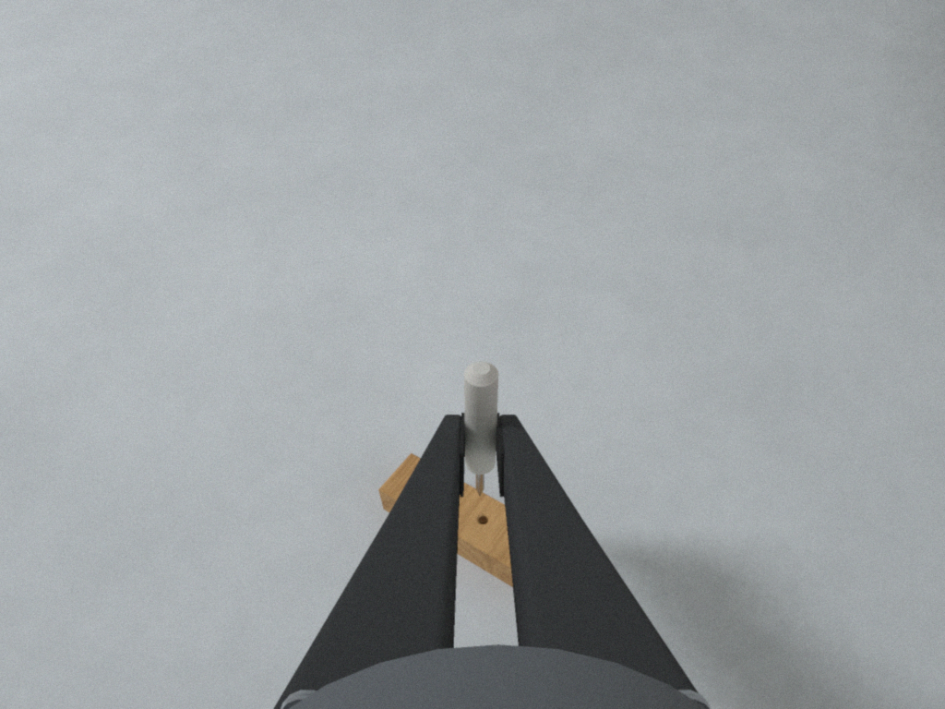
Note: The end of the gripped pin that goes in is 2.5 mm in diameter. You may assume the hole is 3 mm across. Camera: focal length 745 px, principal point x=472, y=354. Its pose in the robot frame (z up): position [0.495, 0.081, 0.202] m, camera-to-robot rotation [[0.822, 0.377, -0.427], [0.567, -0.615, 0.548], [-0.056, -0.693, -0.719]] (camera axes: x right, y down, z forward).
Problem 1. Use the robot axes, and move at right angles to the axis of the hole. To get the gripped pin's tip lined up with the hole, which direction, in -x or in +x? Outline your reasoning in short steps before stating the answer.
Move right ≈ 0.4 mm, along [0.78, 0.62, 0.00]
Move away from the camera ≈ -1.3 mm, along [-0.62, 0.78, 0.00]
x: 0.4 × 0.78 + -1.3 × -0.62 = 1.1 mm
So: +x

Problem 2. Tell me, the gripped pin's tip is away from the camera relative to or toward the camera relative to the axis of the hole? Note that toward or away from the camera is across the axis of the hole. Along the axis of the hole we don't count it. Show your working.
Tip at x=479, y=495, hole at x=483, y=519
Gap along the axis ≈ 10.6 mm
Pushed straight in, it lands at x=481, y=515
Its miss has a component of 3.8 px away from the camera
Scale that way ≈ 2.97 px/mm
Offset = 3.8 / 2.97 = 1.3 mm
So: Away

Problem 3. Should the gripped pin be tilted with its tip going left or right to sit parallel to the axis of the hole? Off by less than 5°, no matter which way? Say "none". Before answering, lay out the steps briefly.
Tip at x=479, y=495
50 mm back along its center line: x=481, y=376
If it were straight, that would be at x=469, y=377
The difference has a component of 11.9 px right
At about 4.25 px/mm, that's 11.9 / 4.25 = 2.8 mm
Its rear end leans asin(2.8 / 50) = 3° that way, so its tip points left
So: none

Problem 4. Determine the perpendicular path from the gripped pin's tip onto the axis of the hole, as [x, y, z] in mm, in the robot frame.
[1.1, -0.8, 0.0]

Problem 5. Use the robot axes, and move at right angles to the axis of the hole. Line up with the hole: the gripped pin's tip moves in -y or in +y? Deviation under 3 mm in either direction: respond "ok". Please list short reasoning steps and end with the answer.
Move right ≈ 0.4 mm, along [0.78, 0.62, 0.00]
Move away from the camera ≈ -1.3 mm, along [-0.62, 0.78, 0.00]
y: 0.4 × 0.62 + -1.3 × 0.78 = -0.8 mm
So: ok

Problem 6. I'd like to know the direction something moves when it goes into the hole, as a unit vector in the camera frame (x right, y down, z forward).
[0.06, 0.69, 0.72]
